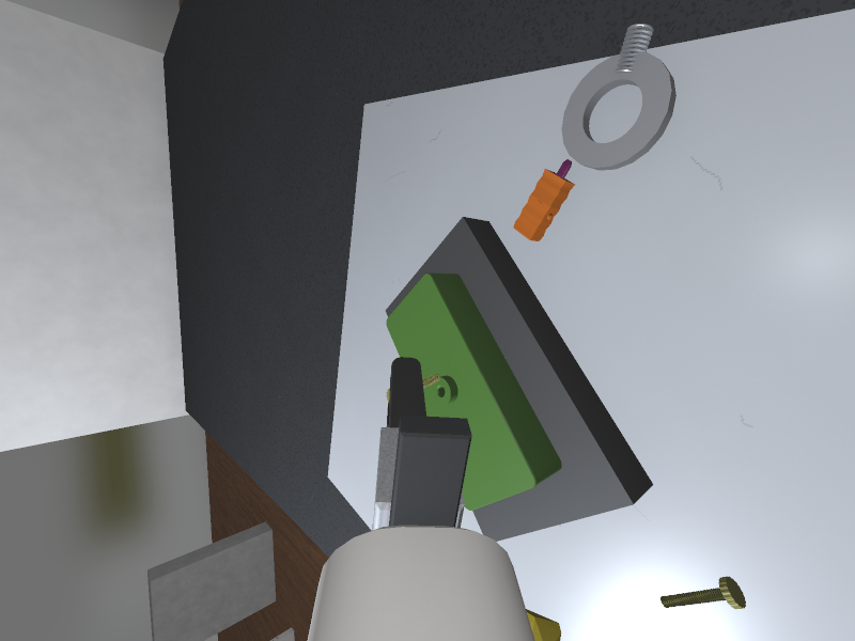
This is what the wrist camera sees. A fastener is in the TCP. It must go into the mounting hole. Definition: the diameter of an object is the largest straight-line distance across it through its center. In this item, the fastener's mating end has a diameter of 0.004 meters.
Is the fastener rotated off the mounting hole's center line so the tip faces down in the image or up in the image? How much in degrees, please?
up, 9°
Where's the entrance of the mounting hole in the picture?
(440, 391)
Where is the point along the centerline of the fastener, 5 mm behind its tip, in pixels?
(430, 380)
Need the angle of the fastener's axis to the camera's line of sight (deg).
44°
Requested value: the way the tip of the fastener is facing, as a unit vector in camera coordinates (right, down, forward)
[0.64, -0.19, 0.75]
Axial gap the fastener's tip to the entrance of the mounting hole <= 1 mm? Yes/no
yes
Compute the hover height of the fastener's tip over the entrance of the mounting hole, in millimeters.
0.5 mm
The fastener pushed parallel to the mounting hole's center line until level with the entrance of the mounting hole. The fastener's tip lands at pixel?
(437, 377)
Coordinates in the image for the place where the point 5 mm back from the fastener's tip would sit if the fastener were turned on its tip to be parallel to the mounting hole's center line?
(429, 379)
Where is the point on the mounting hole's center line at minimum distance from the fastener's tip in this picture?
(440, 391)
